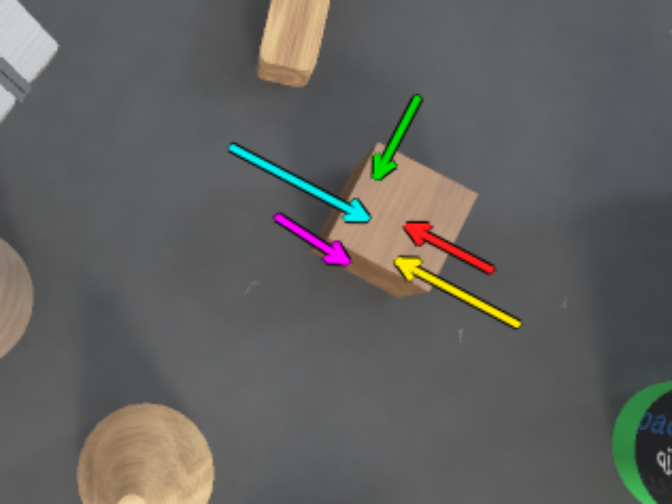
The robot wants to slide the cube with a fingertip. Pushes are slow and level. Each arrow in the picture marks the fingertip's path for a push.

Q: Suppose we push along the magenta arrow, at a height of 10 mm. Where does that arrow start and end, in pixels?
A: From [278, 217] to [345, 260]

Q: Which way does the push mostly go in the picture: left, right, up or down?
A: right

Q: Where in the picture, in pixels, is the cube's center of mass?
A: [388, 224]

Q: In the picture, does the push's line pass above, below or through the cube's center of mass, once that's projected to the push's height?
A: Below it

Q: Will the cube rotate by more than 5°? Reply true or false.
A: true
